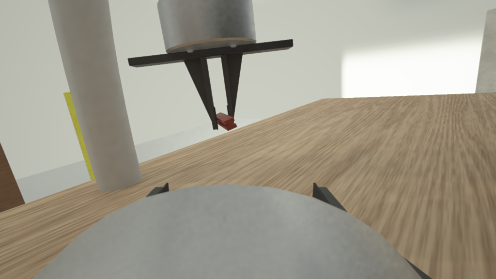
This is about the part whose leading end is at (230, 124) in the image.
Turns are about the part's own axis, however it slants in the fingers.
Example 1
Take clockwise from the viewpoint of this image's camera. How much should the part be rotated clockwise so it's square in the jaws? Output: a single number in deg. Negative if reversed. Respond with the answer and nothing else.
14.0
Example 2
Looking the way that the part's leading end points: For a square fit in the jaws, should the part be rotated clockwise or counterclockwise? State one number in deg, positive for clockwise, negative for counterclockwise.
-14.0
